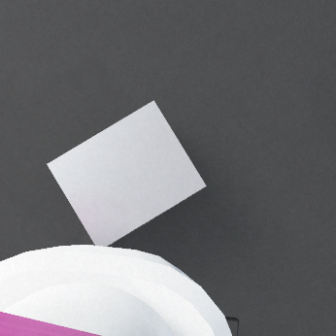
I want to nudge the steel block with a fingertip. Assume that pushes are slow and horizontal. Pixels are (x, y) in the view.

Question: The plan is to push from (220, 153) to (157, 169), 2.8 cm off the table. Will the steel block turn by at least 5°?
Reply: No.
